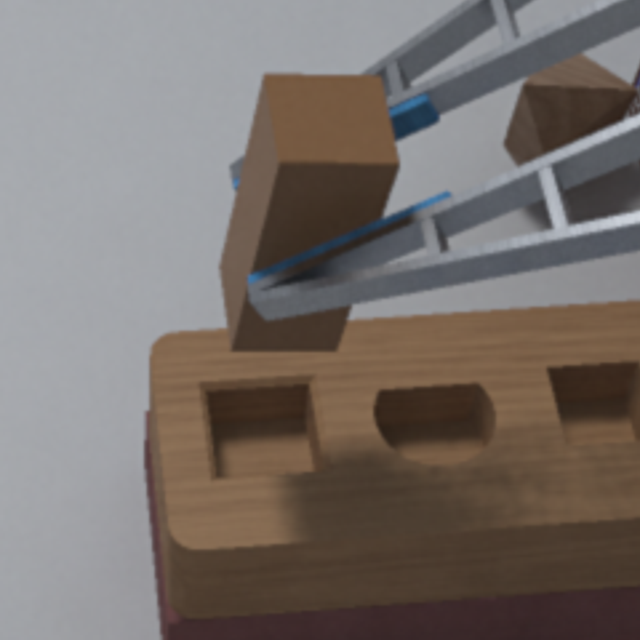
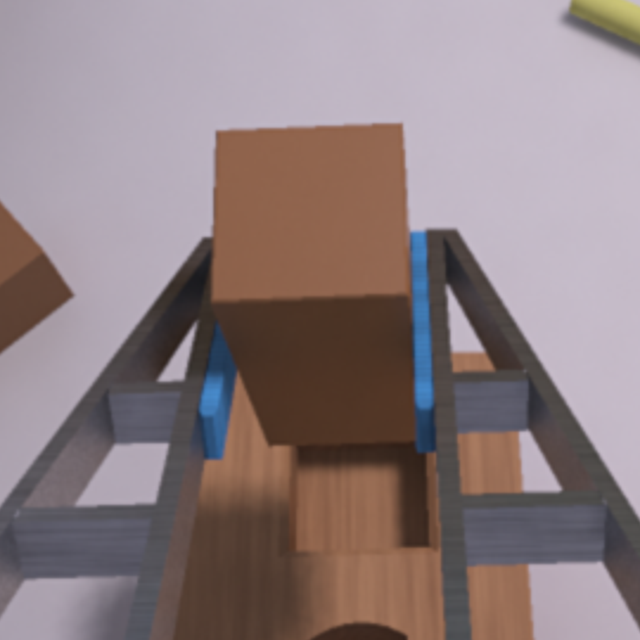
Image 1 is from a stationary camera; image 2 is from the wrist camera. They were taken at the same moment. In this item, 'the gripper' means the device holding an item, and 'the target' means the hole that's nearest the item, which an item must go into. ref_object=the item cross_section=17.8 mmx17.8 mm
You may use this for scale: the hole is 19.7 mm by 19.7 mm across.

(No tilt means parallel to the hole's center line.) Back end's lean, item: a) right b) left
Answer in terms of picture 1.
a

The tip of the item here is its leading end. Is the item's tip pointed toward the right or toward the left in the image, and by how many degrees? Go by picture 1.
Toward the left, 6°

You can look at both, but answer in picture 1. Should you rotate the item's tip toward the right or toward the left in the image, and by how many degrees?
Toward the right, 6°
